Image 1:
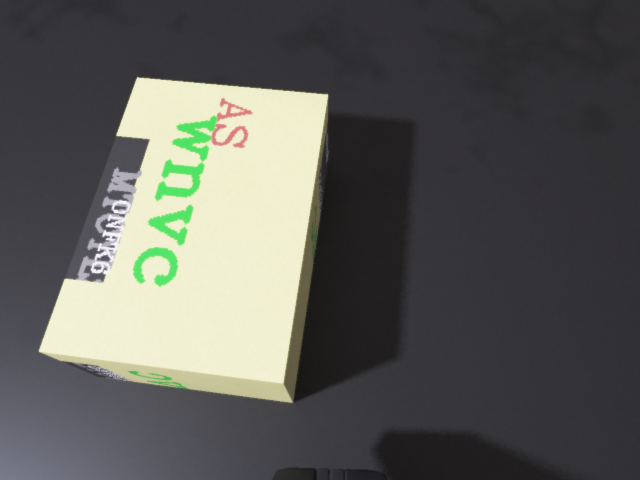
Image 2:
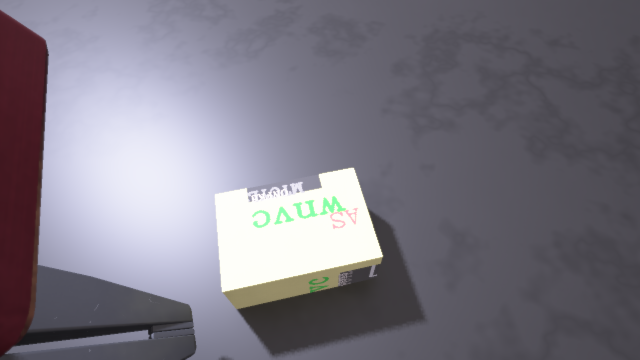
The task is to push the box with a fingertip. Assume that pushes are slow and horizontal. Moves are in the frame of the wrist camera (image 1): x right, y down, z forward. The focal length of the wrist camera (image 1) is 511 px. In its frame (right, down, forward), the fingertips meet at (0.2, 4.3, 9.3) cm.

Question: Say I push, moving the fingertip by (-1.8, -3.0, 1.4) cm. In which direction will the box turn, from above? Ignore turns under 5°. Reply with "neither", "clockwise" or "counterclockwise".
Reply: neither

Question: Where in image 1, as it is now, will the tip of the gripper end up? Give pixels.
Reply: (244, 301)

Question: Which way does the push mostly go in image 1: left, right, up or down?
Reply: up

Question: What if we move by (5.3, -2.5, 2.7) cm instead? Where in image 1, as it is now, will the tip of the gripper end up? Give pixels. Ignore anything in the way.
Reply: (553, 317)

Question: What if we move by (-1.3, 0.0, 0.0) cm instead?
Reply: (256, 475)

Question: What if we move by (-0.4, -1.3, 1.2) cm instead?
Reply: (307, 385)

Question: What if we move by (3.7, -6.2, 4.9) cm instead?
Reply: (460, 173)

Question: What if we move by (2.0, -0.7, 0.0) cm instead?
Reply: (438, 436)
